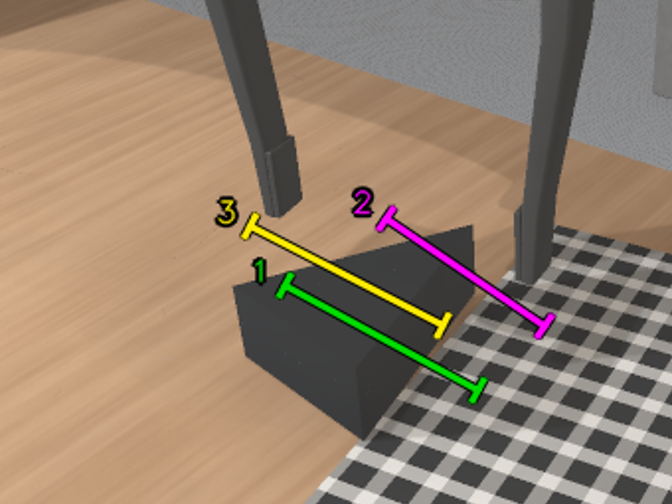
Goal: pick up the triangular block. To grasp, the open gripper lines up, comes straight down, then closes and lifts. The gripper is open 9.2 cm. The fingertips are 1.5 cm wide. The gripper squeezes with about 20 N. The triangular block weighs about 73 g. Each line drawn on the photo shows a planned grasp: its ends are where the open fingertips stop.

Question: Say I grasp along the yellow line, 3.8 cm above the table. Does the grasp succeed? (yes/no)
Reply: no
